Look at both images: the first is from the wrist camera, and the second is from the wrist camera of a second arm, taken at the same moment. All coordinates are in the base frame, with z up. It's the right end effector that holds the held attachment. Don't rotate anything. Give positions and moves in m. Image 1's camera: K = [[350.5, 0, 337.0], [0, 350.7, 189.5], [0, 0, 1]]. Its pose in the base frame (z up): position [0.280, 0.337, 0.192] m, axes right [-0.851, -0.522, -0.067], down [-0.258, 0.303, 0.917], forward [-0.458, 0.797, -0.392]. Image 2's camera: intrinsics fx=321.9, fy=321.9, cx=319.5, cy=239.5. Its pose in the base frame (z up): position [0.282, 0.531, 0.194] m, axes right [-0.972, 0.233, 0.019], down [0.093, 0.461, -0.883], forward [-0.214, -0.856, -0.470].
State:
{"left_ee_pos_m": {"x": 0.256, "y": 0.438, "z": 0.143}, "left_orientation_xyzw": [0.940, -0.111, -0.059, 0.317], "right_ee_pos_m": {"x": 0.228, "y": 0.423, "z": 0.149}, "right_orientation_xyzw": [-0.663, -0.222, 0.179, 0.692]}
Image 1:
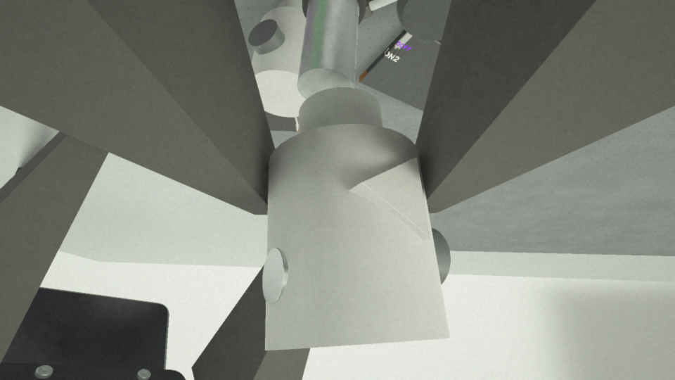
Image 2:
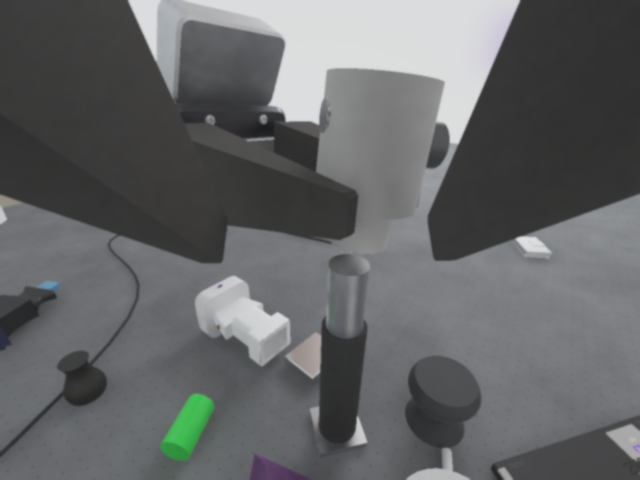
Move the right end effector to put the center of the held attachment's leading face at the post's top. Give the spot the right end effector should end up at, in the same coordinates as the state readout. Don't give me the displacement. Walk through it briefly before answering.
Now at {"x": 0.228, "y": 0.423, "z": 0.149}
Move by {"x": 0.004, "y": 0.003, "z": -0.009}
x: 0.228 + 0.004 = 0.232
y: 0.423 + 0.003 = 0.426
z: 0.149 - 0.009 = 0.140
=> {"x": 0.232, "y": 0.426, "z": 0.140}
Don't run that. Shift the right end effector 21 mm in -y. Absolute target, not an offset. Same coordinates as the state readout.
{"x": 0.228, "y": 0.402, "z": 0.149}
